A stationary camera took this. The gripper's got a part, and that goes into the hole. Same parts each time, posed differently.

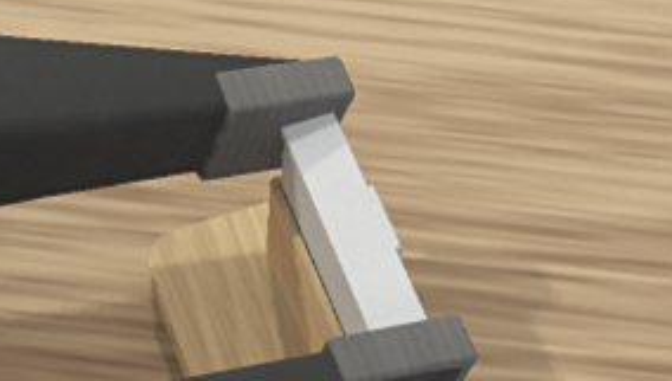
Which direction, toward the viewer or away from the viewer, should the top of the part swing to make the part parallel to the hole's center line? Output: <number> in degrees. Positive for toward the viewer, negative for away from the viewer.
0
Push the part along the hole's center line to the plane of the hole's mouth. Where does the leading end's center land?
(347, 276)
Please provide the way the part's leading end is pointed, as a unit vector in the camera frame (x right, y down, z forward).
[0.03, 0.61, 0.79]

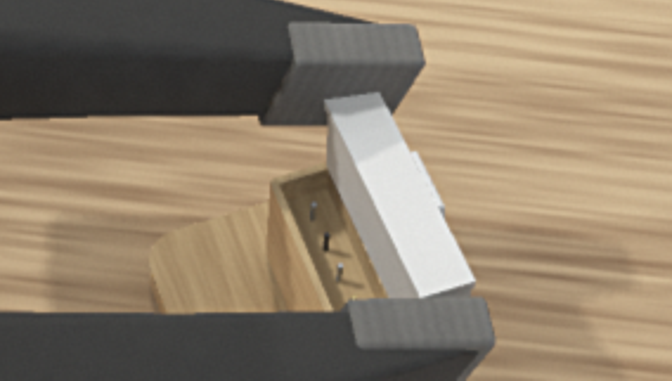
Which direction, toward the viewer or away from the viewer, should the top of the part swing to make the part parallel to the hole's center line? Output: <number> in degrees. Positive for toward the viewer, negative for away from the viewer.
7
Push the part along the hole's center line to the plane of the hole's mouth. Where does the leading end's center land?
(393, 259)
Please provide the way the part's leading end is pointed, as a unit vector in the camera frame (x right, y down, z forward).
[0.06, 0.71, 0.70]

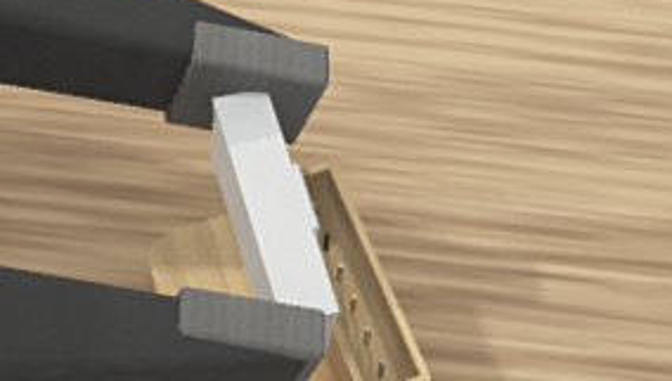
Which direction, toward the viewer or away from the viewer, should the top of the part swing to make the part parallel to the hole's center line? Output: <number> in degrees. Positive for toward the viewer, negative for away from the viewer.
-1
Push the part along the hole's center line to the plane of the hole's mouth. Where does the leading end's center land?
(266, 260)
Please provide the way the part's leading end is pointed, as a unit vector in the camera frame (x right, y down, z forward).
[-0.01, 0.60, 0.80]

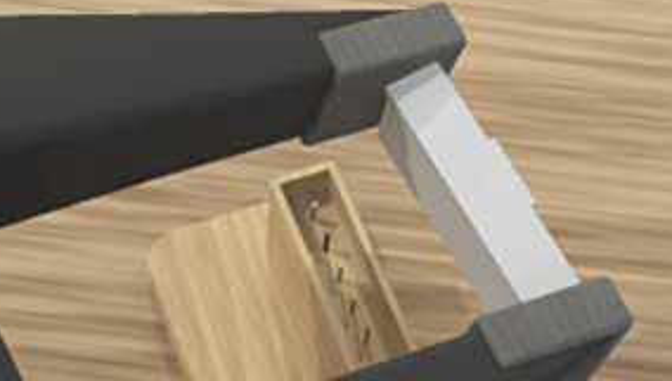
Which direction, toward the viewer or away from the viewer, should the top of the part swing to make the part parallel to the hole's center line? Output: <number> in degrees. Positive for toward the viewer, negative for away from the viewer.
-7
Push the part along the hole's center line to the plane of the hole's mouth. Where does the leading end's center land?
(449, 312)
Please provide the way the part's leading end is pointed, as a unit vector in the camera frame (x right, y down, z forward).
[-0.01, 0.51, 0.86]

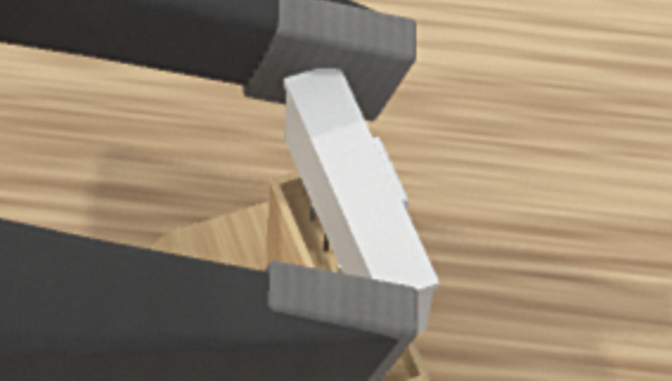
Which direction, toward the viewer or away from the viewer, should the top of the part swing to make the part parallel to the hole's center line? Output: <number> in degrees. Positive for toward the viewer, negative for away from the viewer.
0
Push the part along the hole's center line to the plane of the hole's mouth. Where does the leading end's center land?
(347, 276)
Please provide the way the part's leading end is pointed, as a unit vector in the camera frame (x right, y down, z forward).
[0.03, 0.62, 0.79]

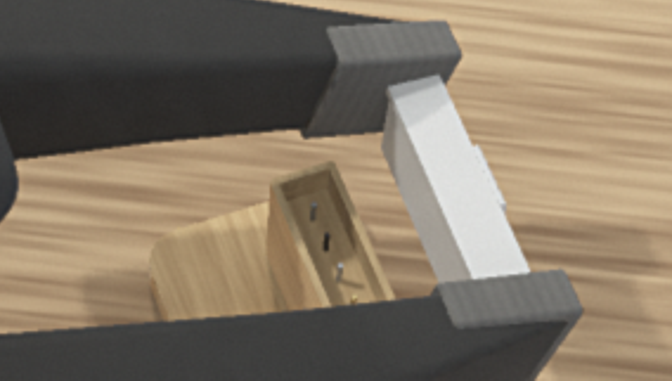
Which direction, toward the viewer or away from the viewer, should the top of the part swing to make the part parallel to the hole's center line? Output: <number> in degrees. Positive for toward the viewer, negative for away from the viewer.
3
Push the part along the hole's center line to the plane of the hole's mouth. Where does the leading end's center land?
(445, 245)
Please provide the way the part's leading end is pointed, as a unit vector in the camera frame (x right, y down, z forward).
[-0.01, 0.66, 0.75]

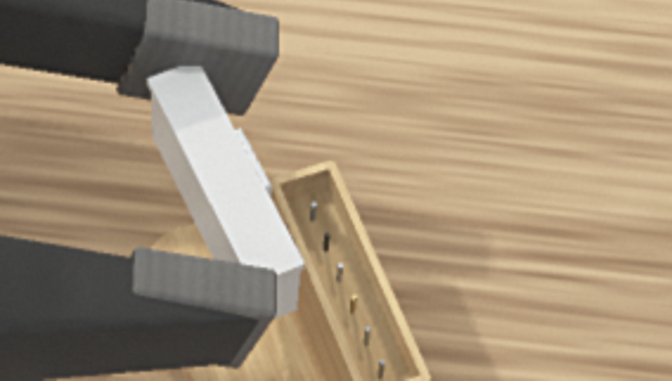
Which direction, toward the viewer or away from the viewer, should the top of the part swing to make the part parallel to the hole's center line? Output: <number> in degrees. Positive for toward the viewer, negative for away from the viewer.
0
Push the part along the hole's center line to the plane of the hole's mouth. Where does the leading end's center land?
(222, 226)
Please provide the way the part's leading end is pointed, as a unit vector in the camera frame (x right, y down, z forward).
[0.03, 0.61, 0.79]

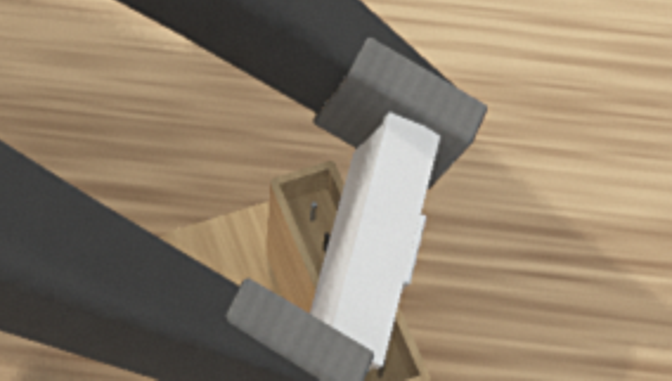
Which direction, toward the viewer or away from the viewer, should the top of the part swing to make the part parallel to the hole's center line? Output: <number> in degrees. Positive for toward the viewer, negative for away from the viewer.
-7
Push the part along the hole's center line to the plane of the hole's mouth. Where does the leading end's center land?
(347, 277)
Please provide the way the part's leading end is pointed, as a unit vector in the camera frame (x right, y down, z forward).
[-0.25, 0.46, 0.85]
